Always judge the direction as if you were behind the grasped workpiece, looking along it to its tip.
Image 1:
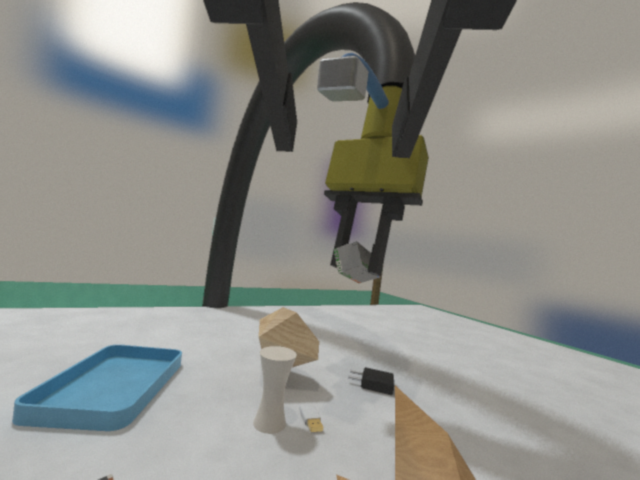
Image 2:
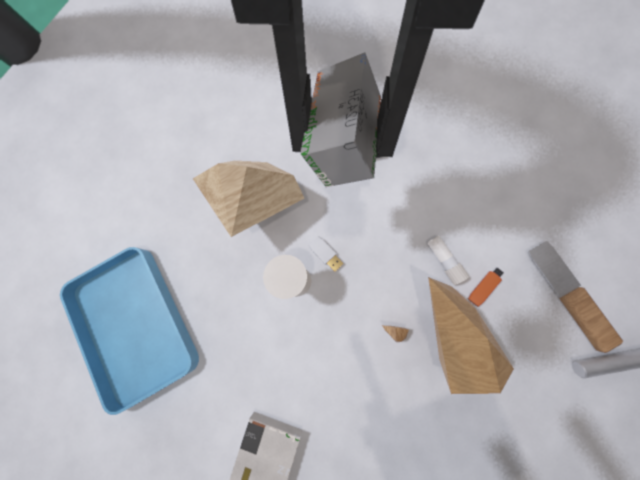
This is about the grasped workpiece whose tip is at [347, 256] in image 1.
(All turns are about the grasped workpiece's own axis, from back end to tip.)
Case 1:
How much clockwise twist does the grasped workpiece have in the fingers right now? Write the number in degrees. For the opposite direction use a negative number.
26
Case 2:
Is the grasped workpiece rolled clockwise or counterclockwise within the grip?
Clockwise
